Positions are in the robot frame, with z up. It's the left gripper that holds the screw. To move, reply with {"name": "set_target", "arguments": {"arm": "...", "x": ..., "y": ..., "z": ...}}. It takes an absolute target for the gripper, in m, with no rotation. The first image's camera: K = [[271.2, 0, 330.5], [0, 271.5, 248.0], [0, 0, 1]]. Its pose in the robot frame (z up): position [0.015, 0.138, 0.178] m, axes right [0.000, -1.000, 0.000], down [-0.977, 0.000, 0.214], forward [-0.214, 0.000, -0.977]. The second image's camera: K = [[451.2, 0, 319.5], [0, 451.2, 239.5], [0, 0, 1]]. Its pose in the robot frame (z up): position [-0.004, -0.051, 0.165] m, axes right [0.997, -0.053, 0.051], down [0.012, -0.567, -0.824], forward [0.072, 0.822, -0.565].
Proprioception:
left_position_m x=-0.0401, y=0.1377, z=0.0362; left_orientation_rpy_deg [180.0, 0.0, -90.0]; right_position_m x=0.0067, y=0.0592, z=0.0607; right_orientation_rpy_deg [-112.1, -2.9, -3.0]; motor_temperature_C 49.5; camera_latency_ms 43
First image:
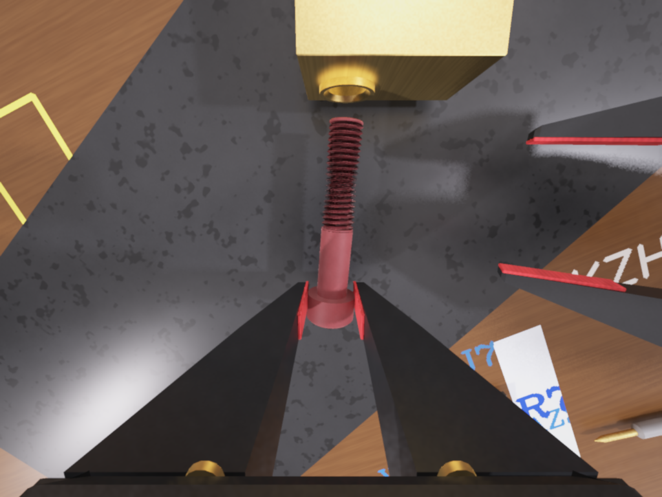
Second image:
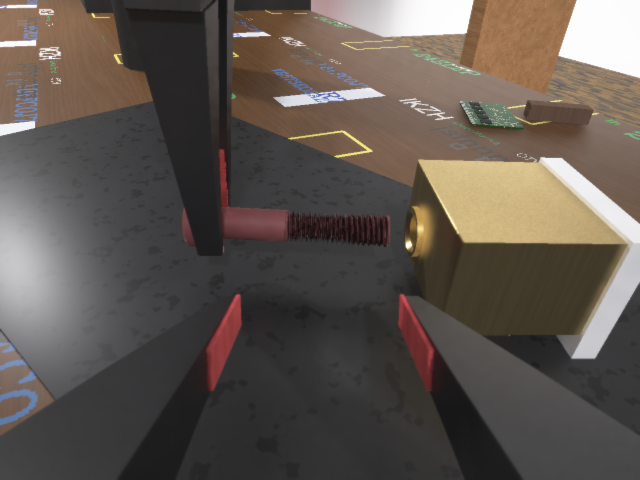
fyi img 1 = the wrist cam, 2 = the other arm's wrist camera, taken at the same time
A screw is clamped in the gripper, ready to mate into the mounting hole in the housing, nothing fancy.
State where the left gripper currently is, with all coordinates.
x=-0.0401, y=0.1377, z=0.0362
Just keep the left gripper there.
{"name": "set_target", "arguments": {"arm": "left", "x": -0.0401, "y": 0.1377, "z": 0.0362}}
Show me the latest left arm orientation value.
[180.0, 0.0, -90.0]
